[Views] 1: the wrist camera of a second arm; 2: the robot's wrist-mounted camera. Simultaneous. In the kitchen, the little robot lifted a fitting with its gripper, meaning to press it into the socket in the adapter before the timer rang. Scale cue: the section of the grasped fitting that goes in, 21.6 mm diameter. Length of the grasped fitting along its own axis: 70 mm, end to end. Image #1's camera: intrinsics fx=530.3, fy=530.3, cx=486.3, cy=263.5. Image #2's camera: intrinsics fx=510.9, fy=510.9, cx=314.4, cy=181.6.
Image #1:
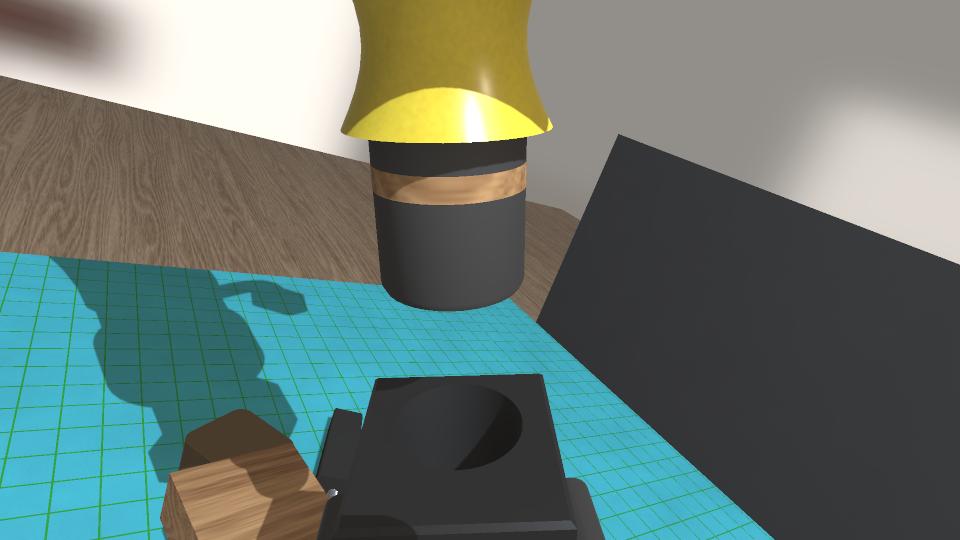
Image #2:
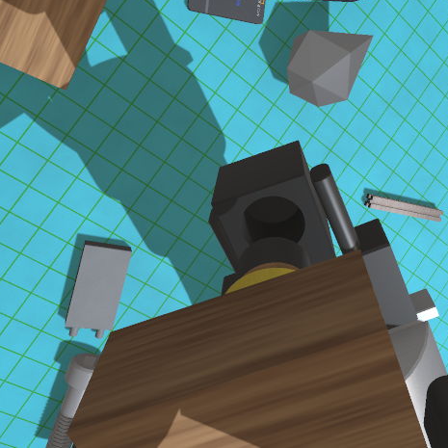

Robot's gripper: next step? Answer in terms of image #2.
It's lined up and straight, so guide it straight in.

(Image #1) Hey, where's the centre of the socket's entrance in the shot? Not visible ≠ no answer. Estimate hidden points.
x=458, y=422

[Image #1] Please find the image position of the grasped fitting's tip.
x=453, y=280

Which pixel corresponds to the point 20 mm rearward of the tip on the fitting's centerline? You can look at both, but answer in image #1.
x=448, y=149

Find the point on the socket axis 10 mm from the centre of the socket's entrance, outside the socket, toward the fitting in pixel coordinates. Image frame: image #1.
x=456, y=373

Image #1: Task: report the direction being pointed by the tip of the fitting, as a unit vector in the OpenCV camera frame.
[0.01, 0.93, 0.38]

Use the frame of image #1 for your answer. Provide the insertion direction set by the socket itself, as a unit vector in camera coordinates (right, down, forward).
[0.01, 0.92, 0.39]

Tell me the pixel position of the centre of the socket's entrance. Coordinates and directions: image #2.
x=273, y=225

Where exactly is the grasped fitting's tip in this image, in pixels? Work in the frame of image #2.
x=274, y=267

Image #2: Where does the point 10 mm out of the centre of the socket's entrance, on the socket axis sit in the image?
x=273, y=239

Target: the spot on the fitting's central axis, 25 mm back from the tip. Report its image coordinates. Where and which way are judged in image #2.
x=275, y=320

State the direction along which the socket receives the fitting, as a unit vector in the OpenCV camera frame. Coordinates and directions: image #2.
[-0.09, -0.39, 0.92]

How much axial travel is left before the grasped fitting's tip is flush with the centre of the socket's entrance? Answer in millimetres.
26.8 mm

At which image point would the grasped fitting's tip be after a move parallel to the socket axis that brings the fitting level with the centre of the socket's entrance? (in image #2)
x=273, y=225

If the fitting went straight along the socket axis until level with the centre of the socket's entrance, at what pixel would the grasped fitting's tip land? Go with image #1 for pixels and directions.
x=458, y=422
